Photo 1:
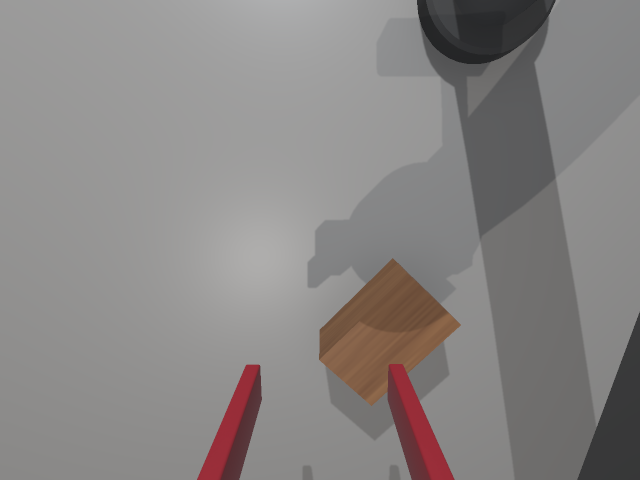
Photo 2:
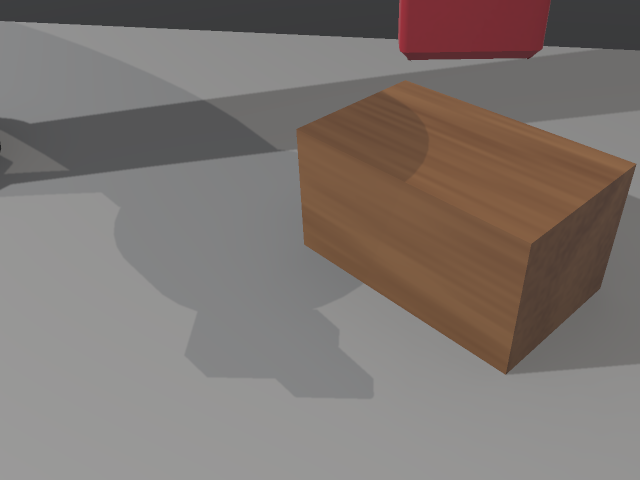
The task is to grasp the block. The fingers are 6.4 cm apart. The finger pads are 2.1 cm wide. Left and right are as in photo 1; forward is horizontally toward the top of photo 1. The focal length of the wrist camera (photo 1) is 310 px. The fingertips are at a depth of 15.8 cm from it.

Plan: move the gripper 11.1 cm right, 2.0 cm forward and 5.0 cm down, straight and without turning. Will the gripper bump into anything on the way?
No

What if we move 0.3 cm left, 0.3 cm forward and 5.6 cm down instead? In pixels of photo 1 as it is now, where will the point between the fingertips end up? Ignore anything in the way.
[319, 325]

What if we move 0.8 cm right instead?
[340, 380]

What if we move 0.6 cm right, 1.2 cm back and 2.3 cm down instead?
[334, 375]

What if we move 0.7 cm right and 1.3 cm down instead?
[337, 366]
